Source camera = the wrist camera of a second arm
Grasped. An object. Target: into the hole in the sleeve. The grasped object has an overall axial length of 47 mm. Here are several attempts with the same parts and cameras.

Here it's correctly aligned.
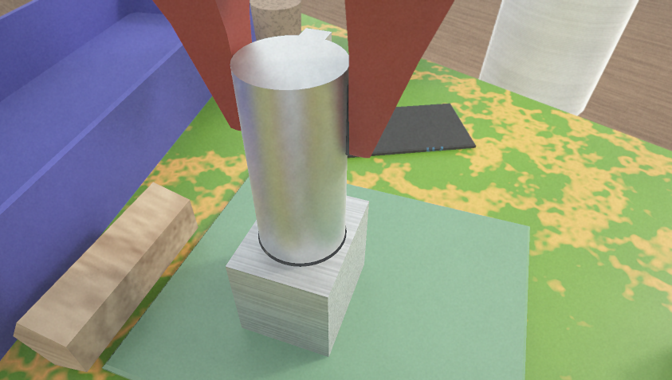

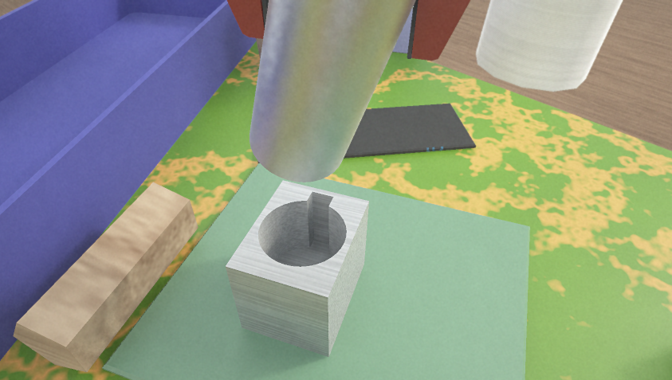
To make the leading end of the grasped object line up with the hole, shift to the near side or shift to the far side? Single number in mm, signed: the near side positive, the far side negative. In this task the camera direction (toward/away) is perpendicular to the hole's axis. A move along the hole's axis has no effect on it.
5.5

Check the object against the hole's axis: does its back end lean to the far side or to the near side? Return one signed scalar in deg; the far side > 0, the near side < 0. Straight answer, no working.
-17

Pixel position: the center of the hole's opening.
(302, 231)

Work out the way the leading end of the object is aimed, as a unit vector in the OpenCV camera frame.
[-0.25, 0.52, 0.82]

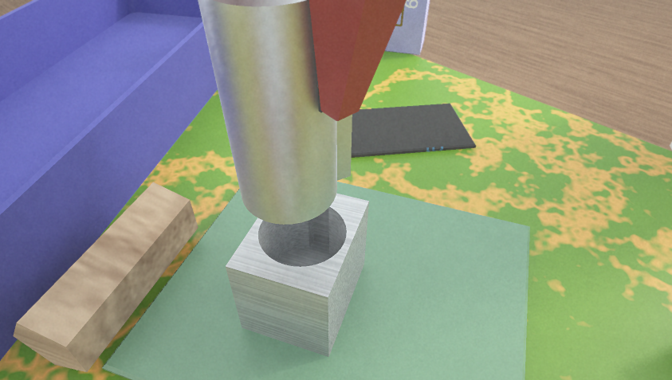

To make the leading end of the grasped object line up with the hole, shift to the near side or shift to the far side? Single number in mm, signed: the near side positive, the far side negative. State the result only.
-0.8

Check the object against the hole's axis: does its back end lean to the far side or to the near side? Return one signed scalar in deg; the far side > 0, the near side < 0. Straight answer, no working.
-2

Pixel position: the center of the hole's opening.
(302, 231)

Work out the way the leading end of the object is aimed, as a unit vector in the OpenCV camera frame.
[0.00, 0.71, 0.70]
